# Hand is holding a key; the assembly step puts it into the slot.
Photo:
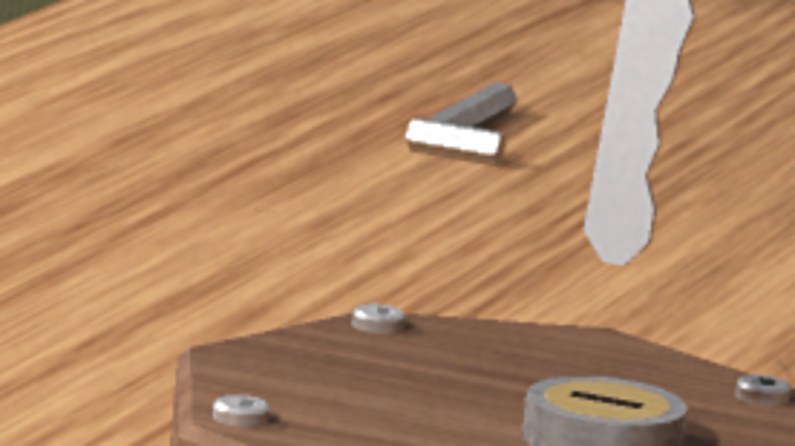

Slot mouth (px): [606, 400]
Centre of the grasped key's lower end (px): [614, 263]
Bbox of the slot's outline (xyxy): [568, 390, 645, 409]
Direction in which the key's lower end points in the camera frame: [-0.16, 0.97, 0.19]
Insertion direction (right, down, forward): [-0.06, 0.93, 0.36]
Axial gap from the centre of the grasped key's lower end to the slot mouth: 15.4 mm
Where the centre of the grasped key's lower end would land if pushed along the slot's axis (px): [598, 398]
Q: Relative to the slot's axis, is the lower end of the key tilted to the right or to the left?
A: Left
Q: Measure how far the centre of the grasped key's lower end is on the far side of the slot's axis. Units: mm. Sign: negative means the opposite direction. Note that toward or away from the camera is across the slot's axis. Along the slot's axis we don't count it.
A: 0.3
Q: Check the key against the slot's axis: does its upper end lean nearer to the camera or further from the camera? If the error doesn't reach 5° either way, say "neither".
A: Further
